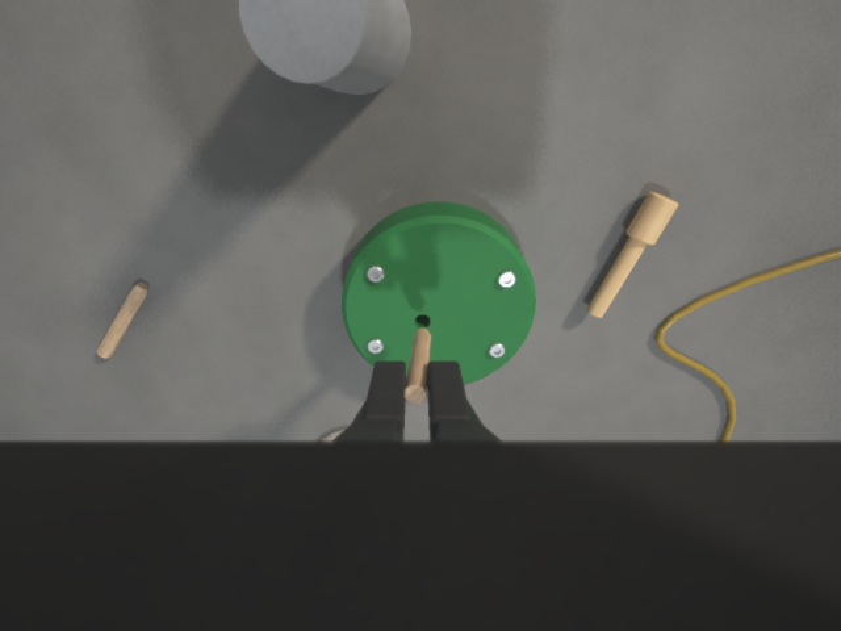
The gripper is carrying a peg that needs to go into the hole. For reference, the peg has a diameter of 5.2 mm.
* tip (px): (422, 333)
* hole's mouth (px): (422, 321)
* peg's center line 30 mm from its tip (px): (416, 382)
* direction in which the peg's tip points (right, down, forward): [0.06, -0.37, 0.92]
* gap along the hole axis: 11.5 mm
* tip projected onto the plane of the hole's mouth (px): (422, 315)

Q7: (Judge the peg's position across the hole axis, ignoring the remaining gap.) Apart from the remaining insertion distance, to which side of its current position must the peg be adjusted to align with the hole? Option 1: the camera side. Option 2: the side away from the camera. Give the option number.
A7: 2

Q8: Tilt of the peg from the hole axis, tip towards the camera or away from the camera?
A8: away
